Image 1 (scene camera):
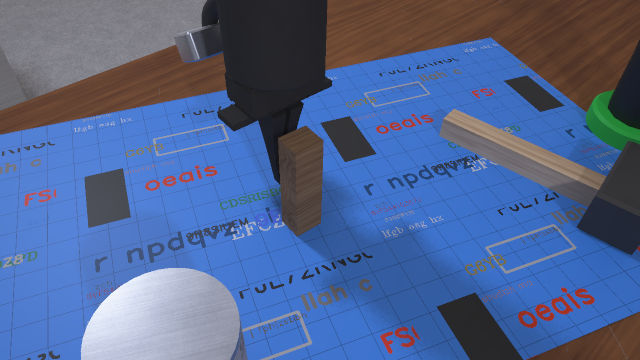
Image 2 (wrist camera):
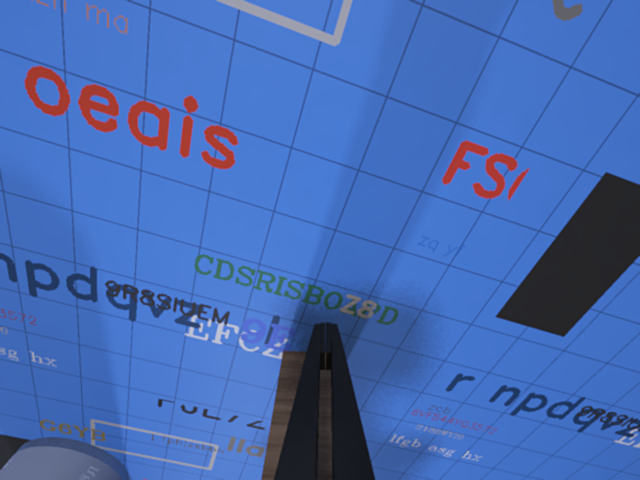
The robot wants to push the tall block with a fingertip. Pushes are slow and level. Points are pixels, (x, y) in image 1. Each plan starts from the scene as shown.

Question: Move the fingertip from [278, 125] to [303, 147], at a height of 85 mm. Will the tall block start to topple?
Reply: Yes

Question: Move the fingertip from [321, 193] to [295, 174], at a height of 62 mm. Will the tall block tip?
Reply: Yes.
